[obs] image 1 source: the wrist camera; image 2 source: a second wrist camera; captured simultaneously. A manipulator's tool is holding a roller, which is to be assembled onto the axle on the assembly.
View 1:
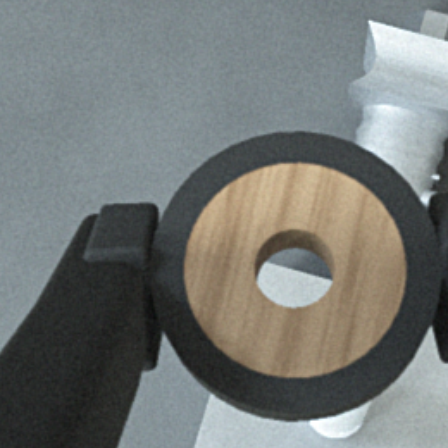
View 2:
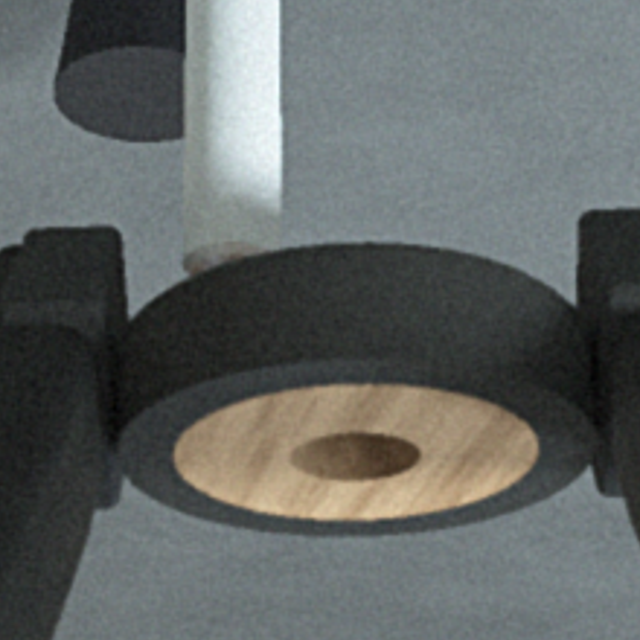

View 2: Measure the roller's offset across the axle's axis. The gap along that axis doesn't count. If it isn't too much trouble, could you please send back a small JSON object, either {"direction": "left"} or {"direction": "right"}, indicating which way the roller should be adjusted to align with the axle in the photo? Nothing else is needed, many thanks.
{"direction": "left"}
